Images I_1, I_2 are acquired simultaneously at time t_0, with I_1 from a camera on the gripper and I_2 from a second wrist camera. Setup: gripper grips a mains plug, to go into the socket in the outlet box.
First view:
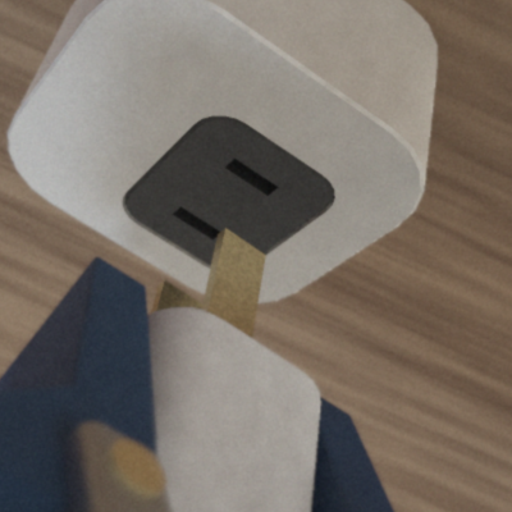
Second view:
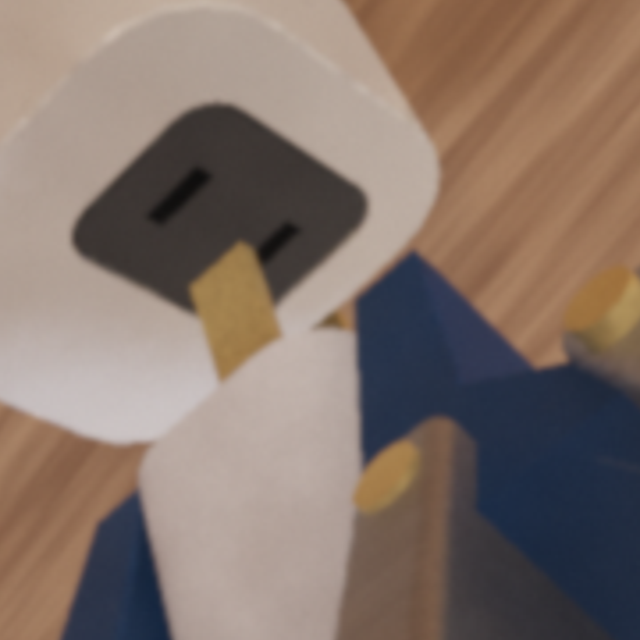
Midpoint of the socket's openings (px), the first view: (223,201)
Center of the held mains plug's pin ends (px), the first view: (210,268)
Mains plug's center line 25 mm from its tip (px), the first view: (175,429)
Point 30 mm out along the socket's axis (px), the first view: (169,387)
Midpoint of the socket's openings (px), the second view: (225,223)
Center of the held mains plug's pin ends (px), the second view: (268,298)
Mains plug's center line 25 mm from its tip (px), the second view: (341,504)
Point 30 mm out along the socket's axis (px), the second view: (331,459)
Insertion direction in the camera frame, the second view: [-0.33, -0.64, 0.69]
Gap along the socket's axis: 11 mm
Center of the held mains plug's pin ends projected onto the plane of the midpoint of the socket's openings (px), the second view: (231,217)
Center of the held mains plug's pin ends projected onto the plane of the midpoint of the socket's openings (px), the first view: (228,204)

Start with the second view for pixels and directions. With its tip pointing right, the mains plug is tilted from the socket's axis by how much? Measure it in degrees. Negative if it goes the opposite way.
3

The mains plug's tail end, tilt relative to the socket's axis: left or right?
Left

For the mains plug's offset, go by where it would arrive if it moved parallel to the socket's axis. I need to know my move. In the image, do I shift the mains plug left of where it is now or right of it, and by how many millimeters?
Left of it, 1 mm

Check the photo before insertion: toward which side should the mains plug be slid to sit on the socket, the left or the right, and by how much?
The left, 1 mm

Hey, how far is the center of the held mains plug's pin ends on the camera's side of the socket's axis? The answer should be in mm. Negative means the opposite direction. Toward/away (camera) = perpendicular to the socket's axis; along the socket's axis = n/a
0

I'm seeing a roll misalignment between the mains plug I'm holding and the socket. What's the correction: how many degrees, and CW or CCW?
2° CCW

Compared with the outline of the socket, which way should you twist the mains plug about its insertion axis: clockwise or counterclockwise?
Twist it counterclockwise.

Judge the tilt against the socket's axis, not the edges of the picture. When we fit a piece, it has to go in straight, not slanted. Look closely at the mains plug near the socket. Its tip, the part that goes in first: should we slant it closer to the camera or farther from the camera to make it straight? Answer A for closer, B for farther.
A

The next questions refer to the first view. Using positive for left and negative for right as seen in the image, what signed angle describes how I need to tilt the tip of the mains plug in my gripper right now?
-2°
